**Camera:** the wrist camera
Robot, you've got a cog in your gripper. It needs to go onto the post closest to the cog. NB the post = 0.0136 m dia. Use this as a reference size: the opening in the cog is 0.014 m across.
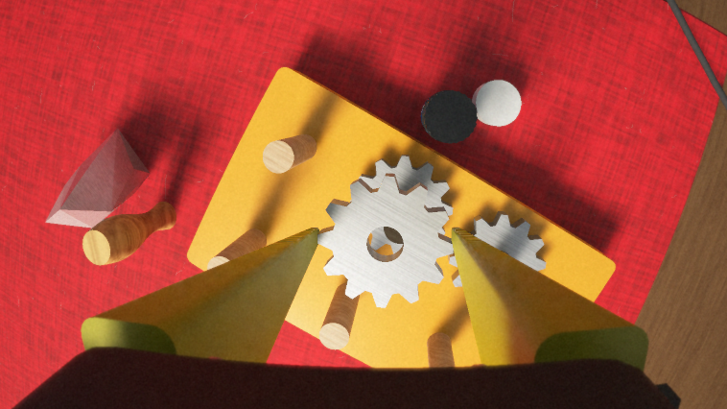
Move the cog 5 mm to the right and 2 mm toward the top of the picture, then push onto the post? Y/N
Yes. It's already straight, so go ahead.
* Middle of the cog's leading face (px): (386, 238)
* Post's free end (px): (400, 228)
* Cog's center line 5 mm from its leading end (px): (385, 241)
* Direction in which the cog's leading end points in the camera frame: [0.01, -0.15, 0.99]
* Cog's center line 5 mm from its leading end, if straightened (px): (385, 241)
